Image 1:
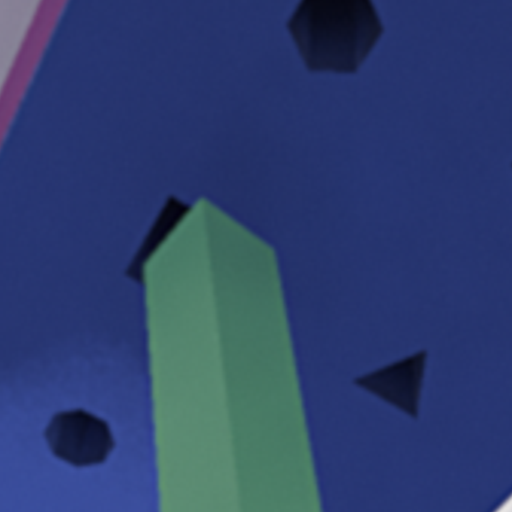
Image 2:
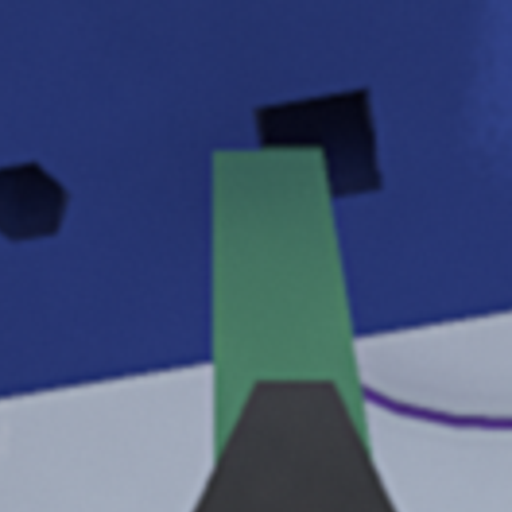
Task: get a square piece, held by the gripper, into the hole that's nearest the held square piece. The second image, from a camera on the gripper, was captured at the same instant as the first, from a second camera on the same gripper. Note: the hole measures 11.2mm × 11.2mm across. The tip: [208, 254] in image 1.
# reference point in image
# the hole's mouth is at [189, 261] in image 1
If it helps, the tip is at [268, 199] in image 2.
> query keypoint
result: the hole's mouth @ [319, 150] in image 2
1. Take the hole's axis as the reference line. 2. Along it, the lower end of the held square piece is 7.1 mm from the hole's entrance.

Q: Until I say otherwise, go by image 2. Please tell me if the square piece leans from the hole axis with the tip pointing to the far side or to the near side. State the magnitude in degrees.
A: Far side, 10 degrees

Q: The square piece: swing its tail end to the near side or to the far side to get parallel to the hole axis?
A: Far side

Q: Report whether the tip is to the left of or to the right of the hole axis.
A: Left

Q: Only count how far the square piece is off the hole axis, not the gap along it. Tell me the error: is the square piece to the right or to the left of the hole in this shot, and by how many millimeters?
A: To the left, 5.4 millimeters

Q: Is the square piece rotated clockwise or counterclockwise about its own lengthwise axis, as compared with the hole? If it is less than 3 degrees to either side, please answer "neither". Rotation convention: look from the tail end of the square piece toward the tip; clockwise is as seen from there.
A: Clockwise

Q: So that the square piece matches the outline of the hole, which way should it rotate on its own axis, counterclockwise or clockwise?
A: Counterclockwise

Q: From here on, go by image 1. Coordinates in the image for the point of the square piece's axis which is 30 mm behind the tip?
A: [232, 444]

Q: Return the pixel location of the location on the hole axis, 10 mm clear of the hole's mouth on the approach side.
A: [182, 307]

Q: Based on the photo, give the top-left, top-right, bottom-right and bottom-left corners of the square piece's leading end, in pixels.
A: [202, 201], [266, 247], [214, 304], [150, 261]

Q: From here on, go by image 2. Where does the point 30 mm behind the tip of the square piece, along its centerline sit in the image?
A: [280, 346]

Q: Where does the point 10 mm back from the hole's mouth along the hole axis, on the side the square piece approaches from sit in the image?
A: [327, 205]

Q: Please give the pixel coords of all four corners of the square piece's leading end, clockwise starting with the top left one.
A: [219, 154], [315, 152], [315, 242], [222, 244]

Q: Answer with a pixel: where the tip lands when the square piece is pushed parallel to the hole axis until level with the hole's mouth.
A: [264, 160]

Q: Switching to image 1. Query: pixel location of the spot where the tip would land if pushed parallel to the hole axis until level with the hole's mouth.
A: [213, 222]
